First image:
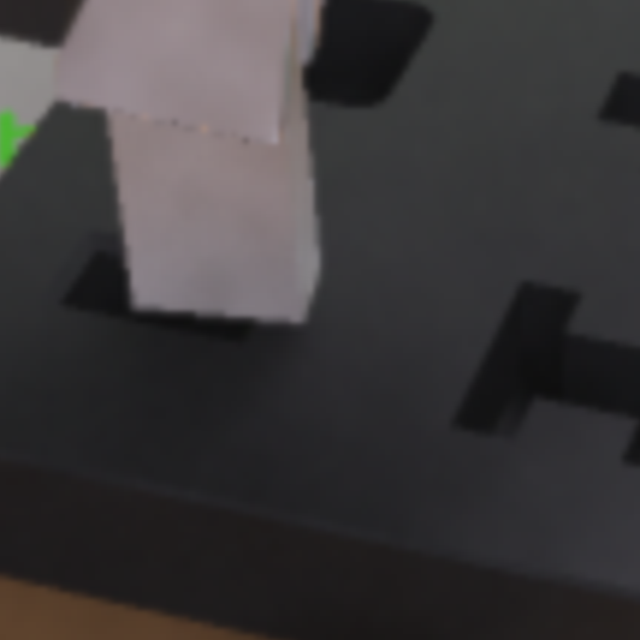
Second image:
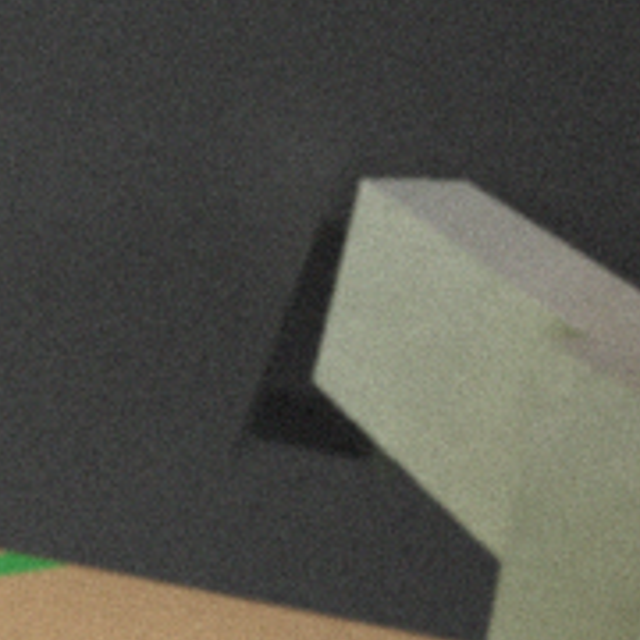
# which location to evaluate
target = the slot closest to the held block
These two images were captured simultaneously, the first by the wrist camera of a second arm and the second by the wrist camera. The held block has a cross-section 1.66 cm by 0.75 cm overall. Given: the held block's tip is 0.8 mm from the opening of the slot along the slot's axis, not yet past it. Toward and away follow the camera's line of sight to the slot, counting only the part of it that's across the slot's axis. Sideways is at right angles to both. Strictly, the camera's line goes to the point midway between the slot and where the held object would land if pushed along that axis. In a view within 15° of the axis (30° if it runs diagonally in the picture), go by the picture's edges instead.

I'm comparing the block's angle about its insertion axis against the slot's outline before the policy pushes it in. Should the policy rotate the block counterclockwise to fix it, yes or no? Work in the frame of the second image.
No.

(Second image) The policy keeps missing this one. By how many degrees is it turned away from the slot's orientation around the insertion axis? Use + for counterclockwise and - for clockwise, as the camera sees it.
7°

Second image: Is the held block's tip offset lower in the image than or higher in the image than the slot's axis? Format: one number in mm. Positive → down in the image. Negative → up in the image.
-5.2

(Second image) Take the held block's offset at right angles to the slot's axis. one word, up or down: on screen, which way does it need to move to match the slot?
down

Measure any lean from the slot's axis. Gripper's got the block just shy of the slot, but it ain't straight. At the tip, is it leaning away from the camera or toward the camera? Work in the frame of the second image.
Toward

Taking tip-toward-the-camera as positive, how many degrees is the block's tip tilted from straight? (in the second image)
6 degrees
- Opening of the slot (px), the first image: (163,285)
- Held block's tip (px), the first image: (228,288)
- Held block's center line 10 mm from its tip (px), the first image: (219,211)
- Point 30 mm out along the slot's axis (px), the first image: (151,22)
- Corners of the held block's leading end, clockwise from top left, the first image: (154,253), (320,269), (303,324), (134,308)
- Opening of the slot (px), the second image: (356,355)
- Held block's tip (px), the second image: (385,281)
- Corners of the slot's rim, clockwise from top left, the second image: (334,234), (462,258), (376,471), (255,447)
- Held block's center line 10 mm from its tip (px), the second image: (469,347)
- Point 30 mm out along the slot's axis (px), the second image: (577,590)
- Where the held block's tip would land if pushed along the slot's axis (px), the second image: (381,277)
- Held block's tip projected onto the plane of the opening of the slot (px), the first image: (228,295)
